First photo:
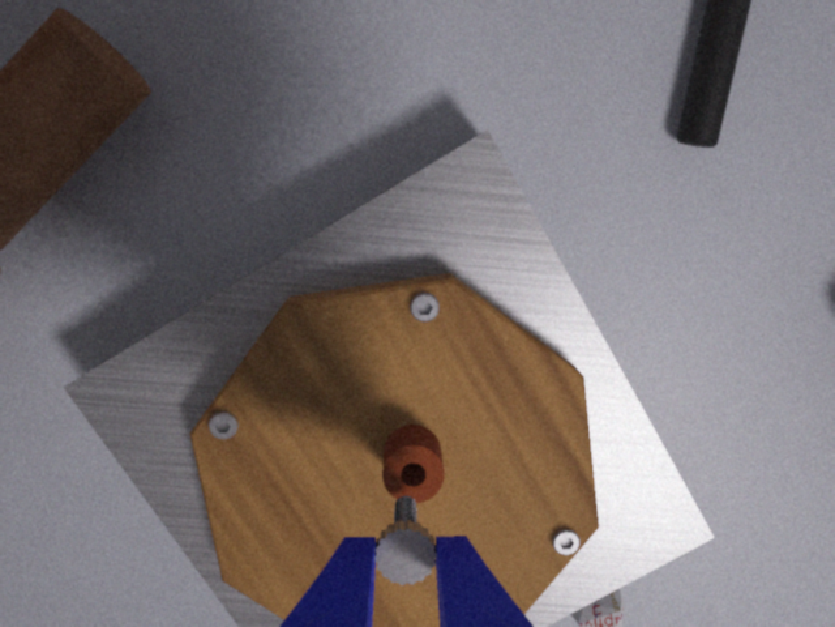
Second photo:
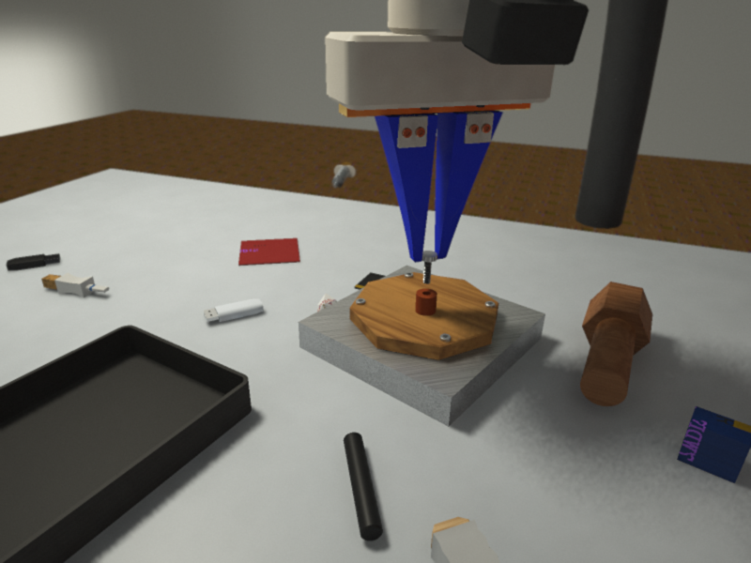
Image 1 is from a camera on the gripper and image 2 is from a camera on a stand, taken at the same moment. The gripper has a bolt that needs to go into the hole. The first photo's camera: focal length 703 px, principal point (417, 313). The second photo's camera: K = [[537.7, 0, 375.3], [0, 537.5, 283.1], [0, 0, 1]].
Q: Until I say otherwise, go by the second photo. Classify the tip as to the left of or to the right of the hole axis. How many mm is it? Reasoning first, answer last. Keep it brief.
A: Tip at (426, 282), hole at (426, 293)
Gap along the axis ≈ 5.4 mm
Pushed straight in, it lands at (426, 289)
Its miss has a component of 0.7 px to the left
Scale that way ≈ 1.48 px/mm
Offset = 0.7 / 1.48 = 0.5 mm
Final answer: 0.5 mm left

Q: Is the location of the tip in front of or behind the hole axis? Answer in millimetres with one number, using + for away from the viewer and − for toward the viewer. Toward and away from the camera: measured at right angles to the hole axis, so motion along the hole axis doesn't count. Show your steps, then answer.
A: The second photo: tip at (426, 282), hole at (426, 293)
The first photo: tip at (405, 505), hole at (413, 474)
Let g be the gap along the axis, d the offset away from the second photo's camera, and s the offset to the right in the second photo
s ≈ -0.5 mm
In the second photo it looks 7.2 mm out along the axis: 0.89 g + 0.46 d = 7.2
In the first photo it looks 6.6 mm out along the axis: 0.41 g + 0.81 d - 0.42 s = 6.6
Solving: g = 5.4 mm, d = 5.1 mm
Final answer: 5.1
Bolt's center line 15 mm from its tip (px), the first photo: (405, 540)
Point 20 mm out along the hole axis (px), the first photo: (414, 517)
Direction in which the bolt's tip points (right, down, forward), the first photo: [-0.02, -0.20, 0.98]
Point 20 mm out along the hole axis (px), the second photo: (428, 266)
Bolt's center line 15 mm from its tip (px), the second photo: (428, 262)
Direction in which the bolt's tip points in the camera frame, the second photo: [-0.02, 0.89, 0.45]
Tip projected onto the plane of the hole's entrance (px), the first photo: (405, 494)
